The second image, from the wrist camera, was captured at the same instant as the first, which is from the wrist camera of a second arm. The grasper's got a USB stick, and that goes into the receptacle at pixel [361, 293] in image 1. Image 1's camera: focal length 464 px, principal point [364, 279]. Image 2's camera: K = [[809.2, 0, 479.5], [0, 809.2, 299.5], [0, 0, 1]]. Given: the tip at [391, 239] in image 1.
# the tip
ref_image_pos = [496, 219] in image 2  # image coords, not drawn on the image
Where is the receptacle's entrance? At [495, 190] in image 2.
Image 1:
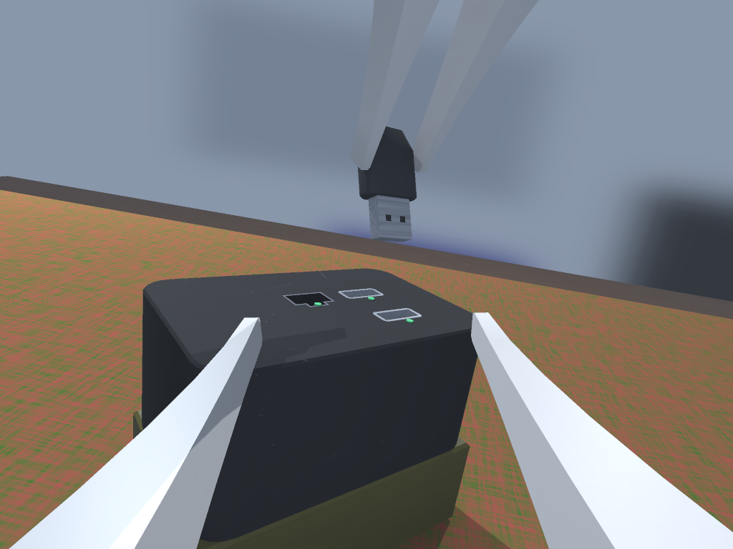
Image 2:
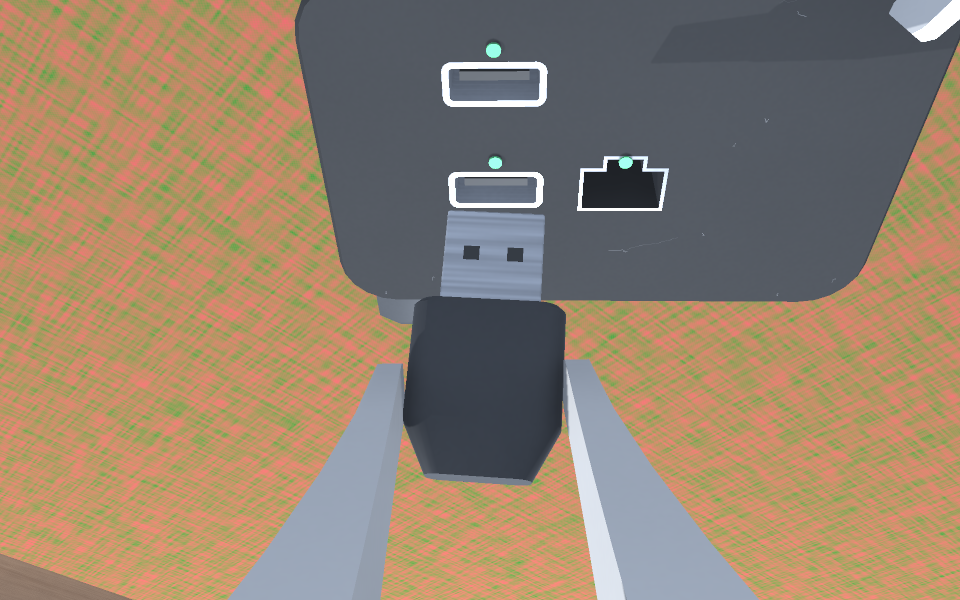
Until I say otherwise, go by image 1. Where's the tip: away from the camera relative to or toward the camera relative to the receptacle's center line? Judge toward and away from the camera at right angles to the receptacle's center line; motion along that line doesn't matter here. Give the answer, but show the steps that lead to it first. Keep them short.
Image 1: tip at [391, 239], receptacle at [361, 293]
Image 2: tip at [496, 219], receptacle at [495, 190]
Let g be the gap along the axis, d the offset away from image 1's camera, and s the offset to the right in image 1
s ≈ 6.6 mm
In image 1 it looks 16.5 mm out along the axis: 0.95 g + 0.32 d - 0.01 s = 16.5
In image 2 it looks 0.3 mm across the axis (right is positive): -0.61 d - 0.79 s = 0.3
Solving: g = 20.5 mm, d = -9.0 mm
Answer: toward
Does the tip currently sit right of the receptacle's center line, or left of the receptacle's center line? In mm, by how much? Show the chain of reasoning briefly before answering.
Tip at [391, 239], receptacle at [361, 293]
Gap along the axis ≈ 20.4 mm
Pushed straight in, it lands at [380, 306]
Its miss has a component of 21.3 px right
Scale that way ≈ 3.25 px/mm
Offset = 21.3 / 3.25 = 6.6 mm
Answer: right, 6.6 mm
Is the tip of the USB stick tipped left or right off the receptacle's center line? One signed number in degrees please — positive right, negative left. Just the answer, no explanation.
13
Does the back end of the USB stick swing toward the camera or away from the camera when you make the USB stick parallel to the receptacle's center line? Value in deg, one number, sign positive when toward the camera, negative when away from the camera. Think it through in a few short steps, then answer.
If it were straight, the USB stick would be seen about 79° from end-on
It's seen about 99° from end-on
Its back end leans 99 - 79 = 20° away from the camera, so its tip points toward the camera
Answer: 20
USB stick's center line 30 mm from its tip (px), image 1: [384, 138]
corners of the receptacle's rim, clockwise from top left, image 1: [340, 292], [372, 289], [381, 294], [349, 297]
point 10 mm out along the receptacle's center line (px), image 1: [365, 263]
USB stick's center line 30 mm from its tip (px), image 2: [479, 459]
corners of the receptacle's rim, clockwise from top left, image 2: [454, 177], [537, 176], [536, 202], [456, 202]
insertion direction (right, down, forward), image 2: [0.03, -0.71, 0.70]
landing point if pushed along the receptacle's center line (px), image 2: [499, 128]
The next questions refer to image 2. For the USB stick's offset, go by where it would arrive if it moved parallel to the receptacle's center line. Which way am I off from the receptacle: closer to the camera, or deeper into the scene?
Closer to the camera.
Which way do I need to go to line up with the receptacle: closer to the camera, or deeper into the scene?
Deeper into the scene.
